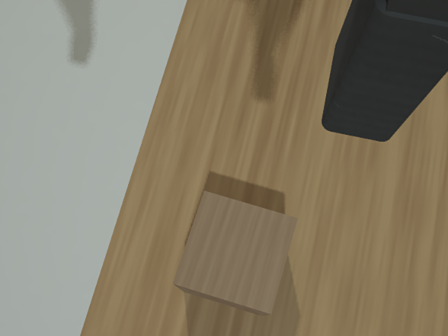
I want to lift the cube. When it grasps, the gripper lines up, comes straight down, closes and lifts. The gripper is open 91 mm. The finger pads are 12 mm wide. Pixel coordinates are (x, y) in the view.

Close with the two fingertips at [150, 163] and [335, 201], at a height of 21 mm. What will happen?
The fingers miss it, and close on air.
